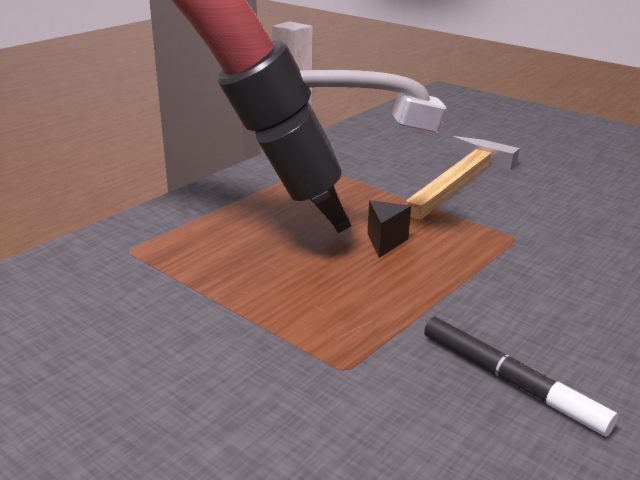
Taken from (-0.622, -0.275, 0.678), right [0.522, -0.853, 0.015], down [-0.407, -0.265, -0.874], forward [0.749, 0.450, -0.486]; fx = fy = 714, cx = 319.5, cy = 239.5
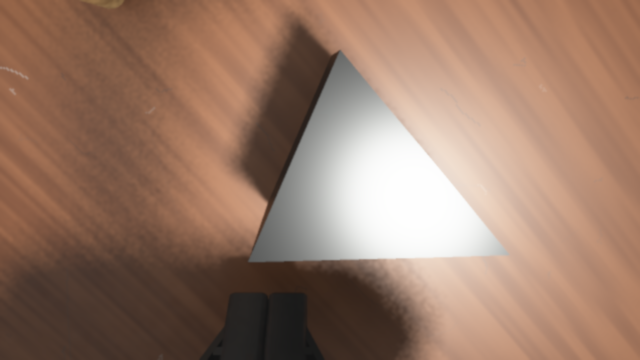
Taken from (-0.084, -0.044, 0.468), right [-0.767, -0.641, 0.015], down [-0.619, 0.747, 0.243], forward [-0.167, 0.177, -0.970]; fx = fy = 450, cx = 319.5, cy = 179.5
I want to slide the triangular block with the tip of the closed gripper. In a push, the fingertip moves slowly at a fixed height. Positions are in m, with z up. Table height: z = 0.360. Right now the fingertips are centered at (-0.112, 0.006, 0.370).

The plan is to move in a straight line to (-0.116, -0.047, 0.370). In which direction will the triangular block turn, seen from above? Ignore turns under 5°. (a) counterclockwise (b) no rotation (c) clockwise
a
